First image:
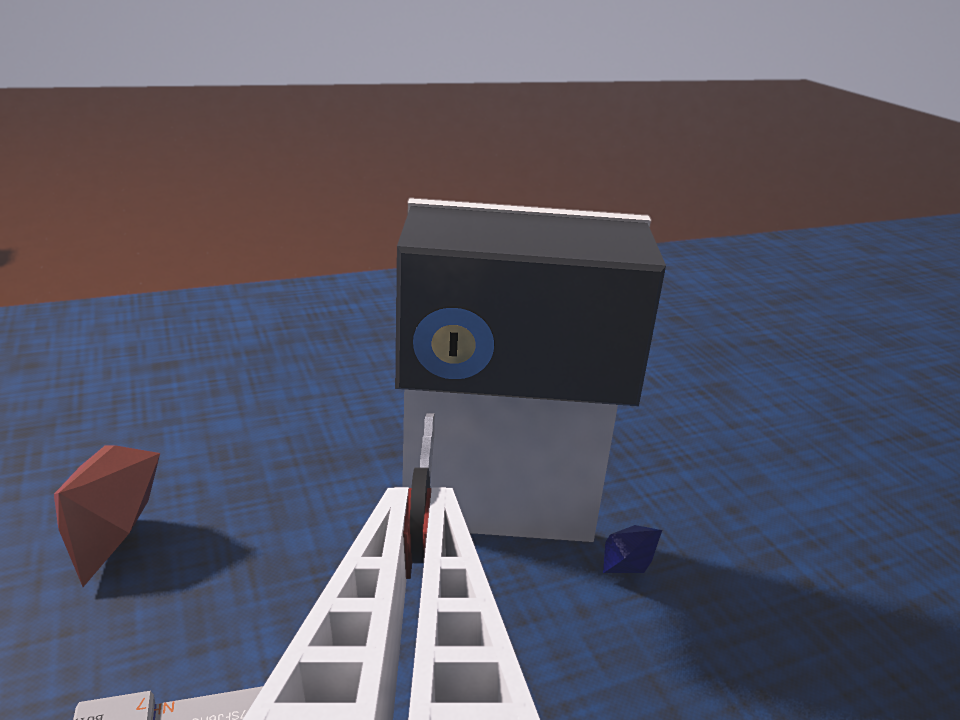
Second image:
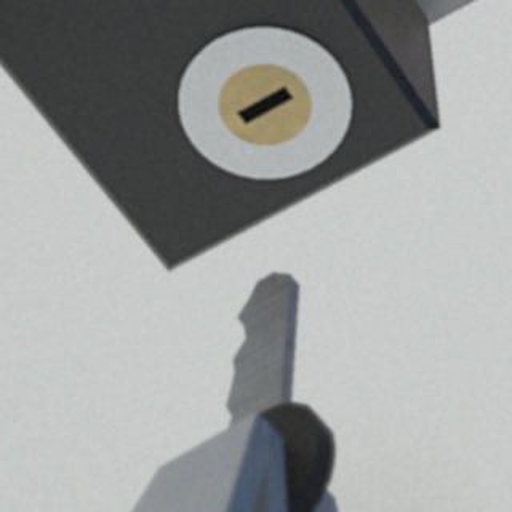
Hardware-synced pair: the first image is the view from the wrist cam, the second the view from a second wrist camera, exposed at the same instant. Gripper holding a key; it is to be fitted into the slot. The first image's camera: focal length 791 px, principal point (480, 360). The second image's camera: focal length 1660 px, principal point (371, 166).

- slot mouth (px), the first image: (453, 344)
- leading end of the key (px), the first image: (430, 417)
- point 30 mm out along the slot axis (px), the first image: (447, 392)
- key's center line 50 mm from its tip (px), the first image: (418, 540)
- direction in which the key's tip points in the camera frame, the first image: [0.00, -0.49, 0.87]
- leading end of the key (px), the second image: (270, 282)
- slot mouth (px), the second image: (265, 105)
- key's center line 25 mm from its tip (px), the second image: (259, 396)
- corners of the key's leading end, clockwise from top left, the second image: (257, 281), (272, 271), (282, 283), (267, 292)
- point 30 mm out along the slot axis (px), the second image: (257, 209)
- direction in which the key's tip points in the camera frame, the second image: [0.00, -0.49, 0.87]
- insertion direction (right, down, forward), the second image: [-0.02, -0.51, 0.86]
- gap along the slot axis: 43.4 mm
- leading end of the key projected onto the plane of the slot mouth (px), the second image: (278, 122)
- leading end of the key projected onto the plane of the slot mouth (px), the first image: (442, 344)
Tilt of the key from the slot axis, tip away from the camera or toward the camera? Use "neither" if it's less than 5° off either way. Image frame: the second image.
neither
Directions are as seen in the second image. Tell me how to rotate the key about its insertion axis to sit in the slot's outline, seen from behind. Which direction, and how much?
Clockwise, 4 degrees
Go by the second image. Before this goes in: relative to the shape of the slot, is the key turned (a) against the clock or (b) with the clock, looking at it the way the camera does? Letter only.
a
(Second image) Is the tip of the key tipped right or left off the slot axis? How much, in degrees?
right, 1°
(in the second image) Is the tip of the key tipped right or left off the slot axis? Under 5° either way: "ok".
ok
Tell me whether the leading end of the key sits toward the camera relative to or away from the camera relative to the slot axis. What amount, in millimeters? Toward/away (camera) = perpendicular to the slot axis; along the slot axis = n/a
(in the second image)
away, 2.9 mm
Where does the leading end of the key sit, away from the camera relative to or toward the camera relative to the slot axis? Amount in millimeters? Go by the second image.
away, 2.9 mm
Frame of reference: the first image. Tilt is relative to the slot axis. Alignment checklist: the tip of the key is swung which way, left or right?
left
